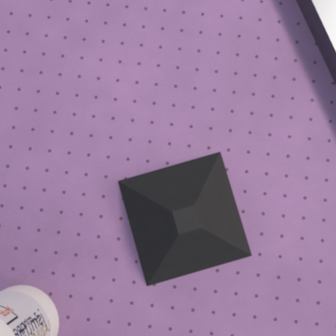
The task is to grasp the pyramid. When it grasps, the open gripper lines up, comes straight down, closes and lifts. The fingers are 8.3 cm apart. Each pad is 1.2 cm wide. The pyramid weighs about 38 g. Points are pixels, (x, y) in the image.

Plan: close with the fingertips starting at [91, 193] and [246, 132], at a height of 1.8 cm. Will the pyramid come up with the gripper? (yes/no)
no
